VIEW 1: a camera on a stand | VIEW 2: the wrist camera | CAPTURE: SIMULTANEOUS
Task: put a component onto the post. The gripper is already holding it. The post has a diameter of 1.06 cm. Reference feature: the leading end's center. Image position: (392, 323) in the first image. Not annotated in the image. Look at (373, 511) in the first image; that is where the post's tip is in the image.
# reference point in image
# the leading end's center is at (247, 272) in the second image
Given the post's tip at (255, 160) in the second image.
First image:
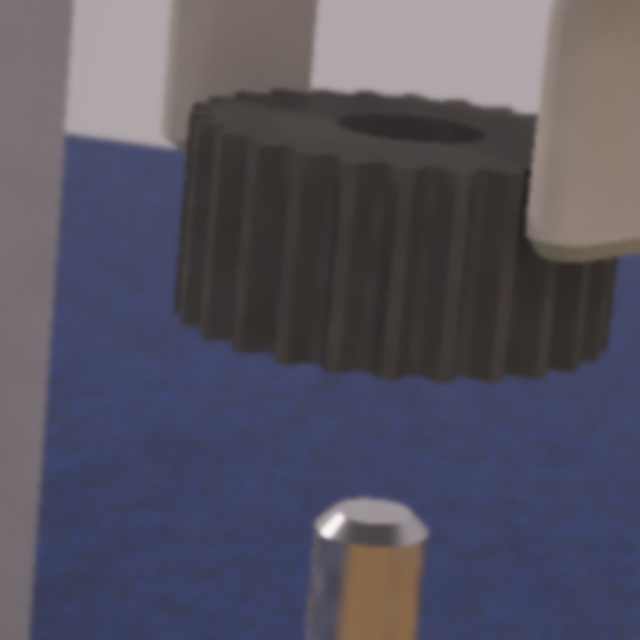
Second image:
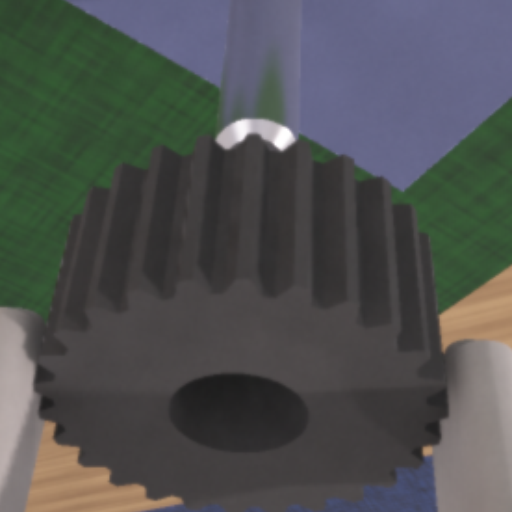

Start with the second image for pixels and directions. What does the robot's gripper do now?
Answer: It's lined up and straight, so push it straight on.
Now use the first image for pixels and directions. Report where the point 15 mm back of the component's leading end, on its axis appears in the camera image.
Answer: (407, 165)
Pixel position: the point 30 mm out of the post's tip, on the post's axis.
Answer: (403, 198)
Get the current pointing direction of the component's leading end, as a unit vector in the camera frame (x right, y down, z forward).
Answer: [-0.11, 0.98, 0.18]
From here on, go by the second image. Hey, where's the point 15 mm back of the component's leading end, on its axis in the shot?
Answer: (240, 385)
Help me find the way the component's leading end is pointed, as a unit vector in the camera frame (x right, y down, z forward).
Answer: [0.07, -0.71, 0.70]
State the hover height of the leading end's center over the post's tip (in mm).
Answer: 18.2 mm
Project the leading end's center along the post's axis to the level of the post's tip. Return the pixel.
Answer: (254, 160)
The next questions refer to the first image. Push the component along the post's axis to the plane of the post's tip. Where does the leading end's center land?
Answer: (374, 511)
